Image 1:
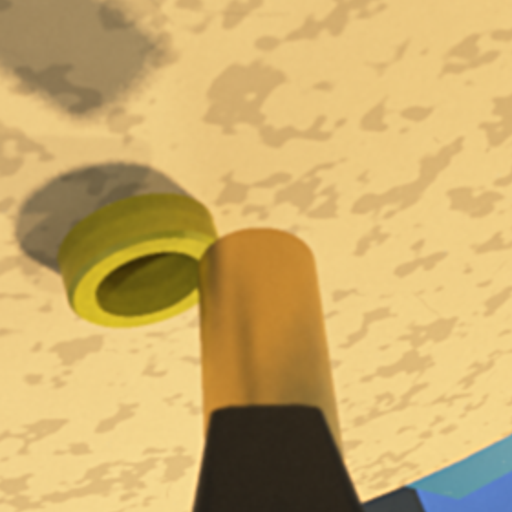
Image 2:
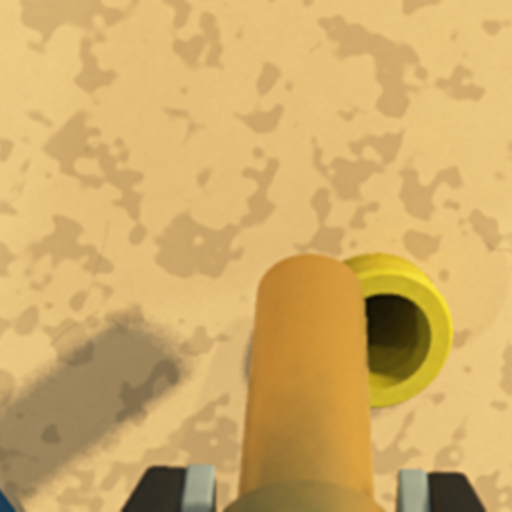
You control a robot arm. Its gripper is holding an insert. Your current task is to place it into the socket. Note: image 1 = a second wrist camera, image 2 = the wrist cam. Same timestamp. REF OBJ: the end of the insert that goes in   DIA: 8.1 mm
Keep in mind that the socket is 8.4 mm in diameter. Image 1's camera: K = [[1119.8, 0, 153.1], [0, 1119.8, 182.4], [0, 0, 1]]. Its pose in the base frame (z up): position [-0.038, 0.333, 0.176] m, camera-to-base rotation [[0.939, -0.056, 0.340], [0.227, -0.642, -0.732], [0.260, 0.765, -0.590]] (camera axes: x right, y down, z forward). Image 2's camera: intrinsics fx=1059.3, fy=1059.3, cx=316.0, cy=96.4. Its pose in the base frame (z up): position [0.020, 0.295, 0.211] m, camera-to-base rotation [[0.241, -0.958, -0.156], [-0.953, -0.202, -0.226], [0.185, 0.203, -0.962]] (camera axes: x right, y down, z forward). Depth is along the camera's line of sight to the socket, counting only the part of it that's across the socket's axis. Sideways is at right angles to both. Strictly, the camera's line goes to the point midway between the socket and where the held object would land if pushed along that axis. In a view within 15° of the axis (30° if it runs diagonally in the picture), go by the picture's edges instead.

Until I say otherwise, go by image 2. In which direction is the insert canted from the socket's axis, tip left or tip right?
right

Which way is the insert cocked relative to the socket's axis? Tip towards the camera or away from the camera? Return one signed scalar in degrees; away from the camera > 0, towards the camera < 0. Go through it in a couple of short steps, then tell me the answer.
Tip at (310, 298)
10 mm back along its center line: (308, 391)
If it were straight, that would be at (337, 357)
The difference has a component of 20.2 px away from the camera
At about 13.71 px/mm, that's 20.2 / 13.71 = 1.5 mm
Its tail end leans asin(1.5 / 10) = 9° that way, so its tip points towards the camera
Answer: -9

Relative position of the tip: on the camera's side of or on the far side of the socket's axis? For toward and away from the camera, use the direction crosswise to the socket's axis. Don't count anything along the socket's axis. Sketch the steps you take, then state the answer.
Image 2: tip at (310, 298), socket at (382, 341)
Image 1: tip at (256, 269), socket at (149, 285)
Let g be the gap along the axis, d the offset away from image 2's camera, and s the offset to the right in image 2
s ≈ -3.4 mm
In image 2 it looks -5.4 mm out along the axis: 0.48 g + 0.88 d + 0.04 s = -5.4
In image 1 it looks 1.2 mm out along the axis: 0.85 g + 0.16 d + 0.49 s = 1.2
Solving: g = 5.0 mm, d = -8.7 mm
Answer: camera's side

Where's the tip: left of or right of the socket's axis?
left
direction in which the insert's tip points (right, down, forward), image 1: [0.00, -0.67, 0.75]
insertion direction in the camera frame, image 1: [-0.26, -0.76, 0.59]
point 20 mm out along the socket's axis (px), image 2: (459, 475)
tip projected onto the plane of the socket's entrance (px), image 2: (299, 274)
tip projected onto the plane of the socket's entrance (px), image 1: (234, 213)
